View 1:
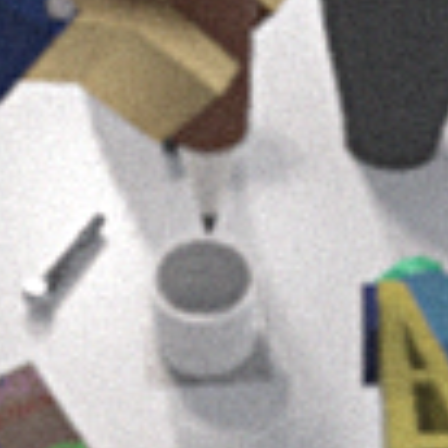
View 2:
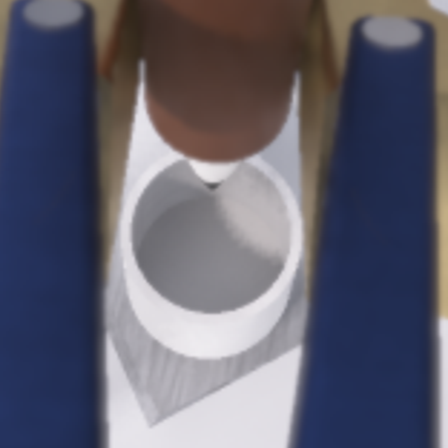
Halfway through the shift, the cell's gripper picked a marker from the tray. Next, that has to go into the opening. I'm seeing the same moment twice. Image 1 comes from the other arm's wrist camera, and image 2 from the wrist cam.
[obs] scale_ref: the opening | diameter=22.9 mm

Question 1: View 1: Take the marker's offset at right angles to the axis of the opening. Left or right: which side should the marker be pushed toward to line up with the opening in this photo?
left
